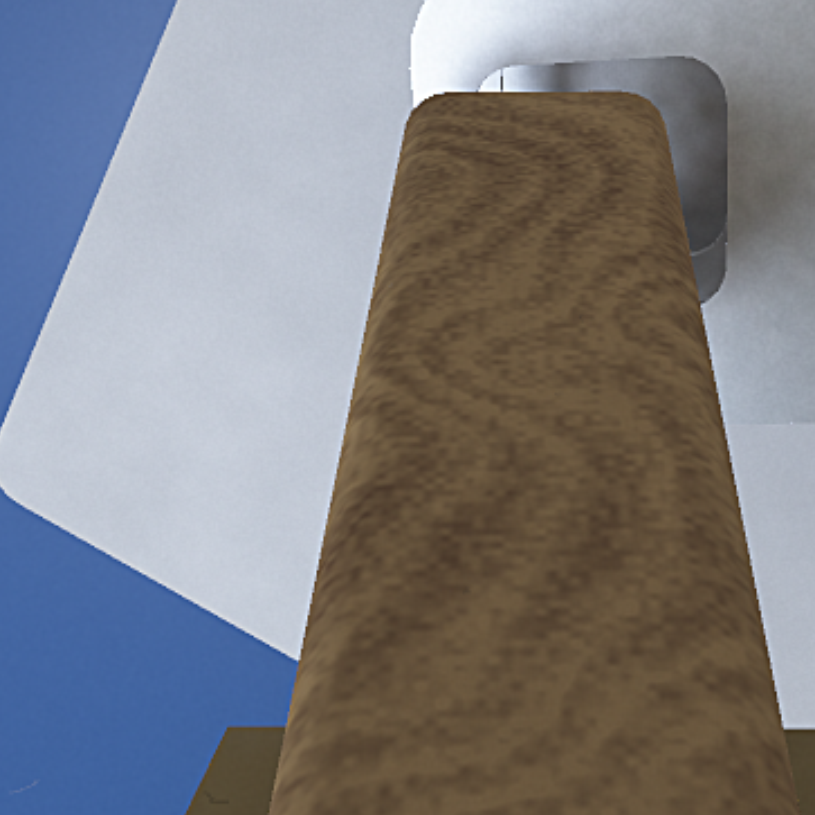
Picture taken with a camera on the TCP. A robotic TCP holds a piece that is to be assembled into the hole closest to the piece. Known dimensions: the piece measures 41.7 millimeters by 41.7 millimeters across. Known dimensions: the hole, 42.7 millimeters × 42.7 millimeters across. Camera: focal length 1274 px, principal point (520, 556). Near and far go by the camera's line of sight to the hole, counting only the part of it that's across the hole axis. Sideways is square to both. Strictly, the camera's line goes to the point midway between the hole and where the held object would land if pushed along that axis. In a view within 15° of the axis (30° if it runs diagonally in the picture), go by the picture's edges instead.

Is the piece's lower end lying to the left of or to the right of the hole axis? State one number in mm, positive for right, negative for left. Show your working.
Tip at (535, 216), hole at (601, 192)
Gap along the axis ≈ 11.0 mm
Pushed straight in, it lands at (543, 199)
Its miss has a component of 50.6 px left
Scale that way ≈ 5.81 px/mm
Offset = 50.6 / 5.81 = 8.7 mm
=> -8.7
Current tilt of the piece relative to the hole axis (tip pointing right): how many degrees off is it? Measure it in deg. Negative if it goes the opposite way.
-11
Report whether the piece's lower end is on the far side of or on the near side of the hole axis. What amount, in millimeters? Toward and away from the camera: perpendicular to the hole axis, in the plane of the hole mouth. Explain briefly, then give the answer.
Tip at (535, 216), hole at (601, 192)
Gap along the axis ≈ 11.0 mm
Pushed straight in, it lands at (543, 199)
Its miss has a component of 29.9 px to the far side
Scale that way ≈ 5.8 px/mm
Offset = 29.9 / 5.8 = 5.2 mm
=> 5.2 mm to the far side
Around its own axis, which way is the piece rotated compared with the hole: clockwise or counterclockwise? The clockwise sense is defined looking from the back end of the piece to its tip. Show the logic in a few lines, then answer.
Across its tip, its midline runs from (409, 217) to (660, 216)
Matched to the hole, that would run from (410, 227) to (661, 206)
So it's rolled about 5° clockwise
=> Clockwise
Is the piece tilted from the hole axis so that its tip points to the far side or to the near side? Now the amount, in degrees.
7° to the near side
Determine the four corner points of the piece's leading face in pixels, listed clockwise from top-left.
(401, 91), (669, 91), (653, 327), (416, 327)
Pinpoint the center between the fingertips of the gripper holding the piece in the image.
(534, 783)
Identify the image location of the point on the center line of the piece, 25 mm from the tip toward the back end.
(534, 291)
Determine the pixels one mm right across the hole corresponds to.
5.8
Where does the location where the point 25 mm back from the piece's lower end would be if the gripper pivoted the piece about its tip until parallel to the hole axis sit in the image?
(513, 261)
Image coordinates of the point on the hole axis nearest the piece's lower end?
(595, 209)
